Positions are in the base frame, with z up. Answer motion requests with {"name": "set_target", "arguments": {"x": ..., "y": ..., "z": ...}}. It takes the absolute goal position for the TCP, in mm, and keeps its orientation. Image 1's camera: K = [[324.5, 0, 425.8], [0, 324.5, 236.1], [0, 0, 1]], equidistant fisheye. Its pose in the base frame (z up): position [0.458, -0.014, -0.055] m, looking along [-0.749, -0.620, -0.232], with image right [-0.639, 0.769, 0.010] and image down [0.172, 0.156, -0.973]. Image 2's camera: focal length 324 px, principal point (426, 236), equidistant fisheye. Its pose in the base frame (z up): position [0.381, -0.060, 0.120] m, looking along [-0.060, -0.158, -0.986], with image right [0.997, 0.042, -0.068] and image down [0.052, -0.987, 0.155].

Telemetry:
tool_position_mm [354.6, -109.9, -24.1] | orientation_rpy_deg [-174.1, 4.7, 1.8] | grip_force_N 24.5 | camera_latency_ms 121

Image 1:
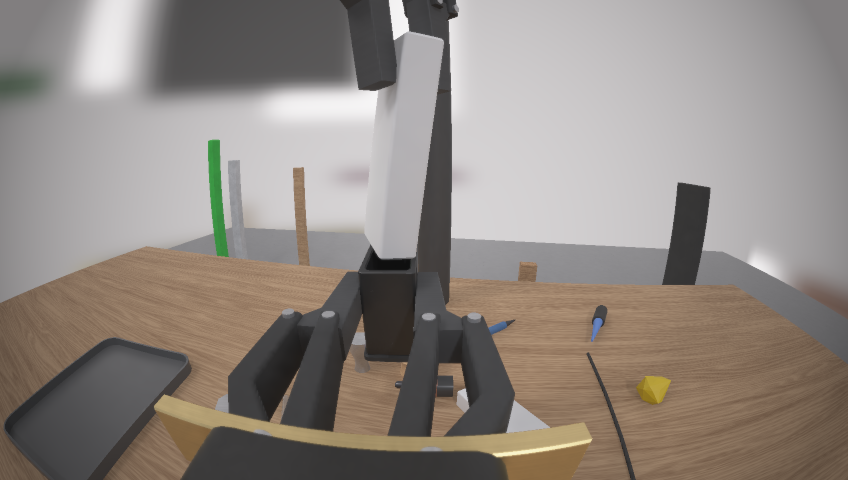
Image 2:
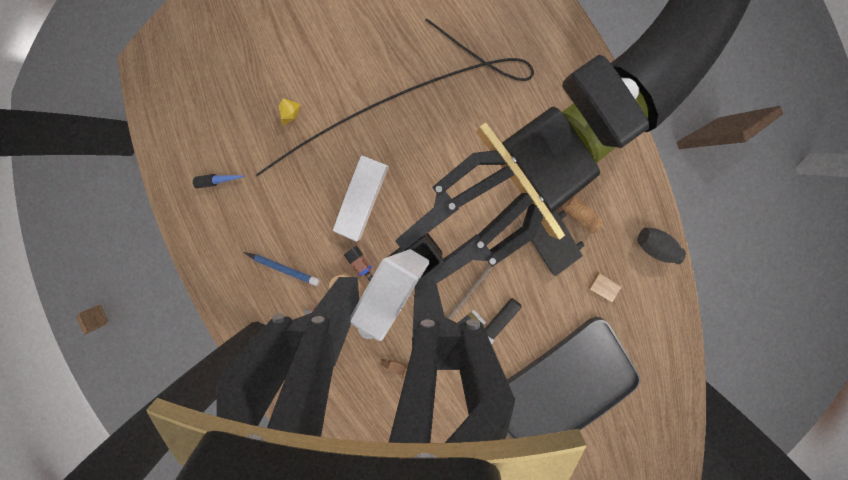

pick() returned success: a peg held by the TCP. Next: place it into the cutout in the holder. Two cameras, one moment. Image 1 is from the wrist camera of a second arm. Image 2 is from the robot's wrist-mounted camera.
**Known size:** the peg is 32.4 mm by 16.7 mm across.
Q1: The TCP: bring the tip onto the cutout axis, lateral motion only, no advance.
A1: {"name": "set_target", "arguments": {"x": 357.6, "y": -104.8, "z": -24.6}}
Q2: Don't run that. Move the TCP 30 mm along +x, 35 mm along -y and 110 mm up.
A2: {"name": "set_target", "arguments": {"x": 384.6, "y": -144.9, "z": 85.9}}
